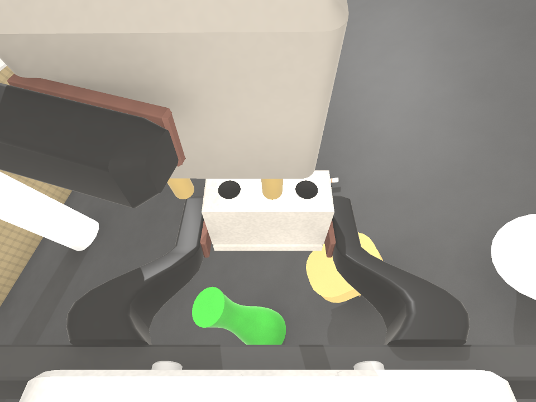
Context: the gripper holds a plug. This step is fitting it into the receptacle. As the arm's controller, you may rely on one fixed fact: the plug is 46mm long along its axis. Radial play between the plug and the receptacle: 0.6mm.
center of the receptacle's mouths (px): (268, 189)
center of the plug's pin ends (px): (228, 191)
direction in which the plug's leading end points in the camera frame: [0.02, 0.42, 0.91]

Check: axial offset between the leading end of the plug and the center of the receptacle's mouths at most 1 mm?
no
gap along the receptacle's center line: 7.7 mm
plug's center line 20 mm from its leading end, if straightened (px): (215, 122)
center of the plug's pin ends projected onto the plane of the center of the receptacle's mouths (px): (231, 209)

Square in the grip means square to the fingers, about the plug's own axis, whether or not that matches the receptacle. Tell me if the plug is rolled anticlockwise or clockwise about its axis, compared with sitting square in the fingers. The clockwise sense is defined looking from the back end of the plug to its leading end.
anticlockwise

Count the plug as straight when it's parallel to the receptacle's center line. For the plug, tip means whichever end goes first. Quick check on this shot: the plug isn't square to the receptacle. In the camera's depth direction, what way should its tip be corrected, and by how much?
Toward the camera, 8°

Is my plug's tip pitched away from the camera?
Yes.

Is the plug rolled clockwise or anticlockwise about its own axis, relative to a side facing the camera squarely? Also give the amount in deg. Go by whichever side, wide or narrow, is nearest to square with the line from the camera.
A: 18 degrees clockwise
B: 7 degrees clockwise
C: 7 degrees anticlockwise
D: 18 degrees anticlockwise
A

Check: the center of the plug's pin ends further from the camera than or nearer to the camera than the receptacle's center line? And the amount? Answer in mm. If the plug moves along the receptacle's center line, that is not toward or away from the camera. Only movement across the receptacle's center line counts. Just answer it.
4.9 mm nearer

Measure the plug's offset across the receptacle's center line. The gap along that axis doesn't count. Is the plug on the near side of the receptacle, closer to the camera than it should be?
Yes

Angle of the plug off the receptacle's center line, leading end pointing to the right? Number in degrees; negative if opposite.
2

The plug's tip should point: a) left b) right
a
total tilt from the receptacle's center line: 8 degrees
